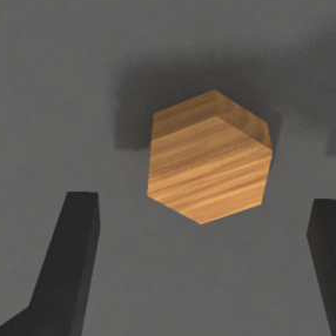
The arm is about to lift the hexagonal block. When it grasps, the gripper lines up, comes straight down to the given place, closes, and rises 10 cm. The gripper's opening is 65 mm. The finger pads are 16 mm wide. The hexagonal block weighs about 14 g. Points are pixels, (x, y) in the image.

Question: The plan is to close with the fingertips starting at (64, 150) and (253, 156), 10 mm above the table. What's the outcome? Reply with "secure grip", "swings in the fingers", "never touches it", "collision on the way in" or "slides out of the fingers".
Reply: collision on the way in
